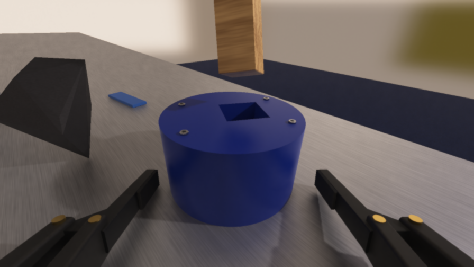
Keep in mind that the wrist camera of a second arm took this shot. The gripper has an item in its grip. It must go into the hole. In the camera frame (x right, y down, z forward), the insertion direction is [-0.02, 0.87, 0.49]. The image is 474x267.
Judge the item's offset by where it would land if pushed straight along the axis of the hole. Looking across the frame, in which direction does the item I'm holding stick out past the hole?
To the left.
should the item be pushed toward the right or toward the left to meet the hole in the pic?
toward the right
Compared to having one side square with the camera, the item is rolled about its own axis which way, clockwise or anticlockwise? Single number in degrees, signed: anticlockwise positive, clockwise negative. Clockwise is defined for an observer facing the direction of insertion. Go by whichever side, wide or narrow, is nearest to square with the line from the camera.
-17
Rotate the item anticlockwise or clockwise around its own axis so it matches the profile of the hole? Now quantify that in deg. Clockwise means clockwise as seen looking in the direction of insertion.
anticlockwise, 33°
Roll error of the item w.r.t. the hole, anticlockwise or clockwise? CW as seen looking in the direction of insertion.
clockwise
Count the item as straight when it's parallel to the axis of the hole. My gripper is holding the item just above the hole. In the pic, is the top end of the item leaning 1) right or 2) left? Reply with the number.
2
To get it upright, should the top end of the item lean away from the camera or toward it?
toward
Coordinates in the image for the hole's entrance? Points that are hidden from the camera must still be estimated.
(242, 110)
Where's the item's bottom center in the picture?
(242, 74)
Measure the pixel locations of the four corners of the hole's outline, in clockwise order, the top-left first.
(218, 104), (255, 101), (270, 117), (226, 121)
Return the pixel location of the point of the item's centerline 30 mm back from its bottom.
(239, 19)
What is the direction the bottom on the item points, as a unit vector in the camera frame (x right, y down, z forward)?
[0.06, 0.99, 0.15]
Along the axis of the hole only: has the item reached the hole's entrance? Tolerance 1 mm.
no
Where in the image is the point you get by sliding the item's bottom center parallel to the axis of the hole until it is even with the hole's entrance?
(241, 110)
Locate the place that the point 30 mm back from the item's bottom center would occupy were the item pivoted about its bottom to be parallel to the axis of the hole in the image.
(244, 15)
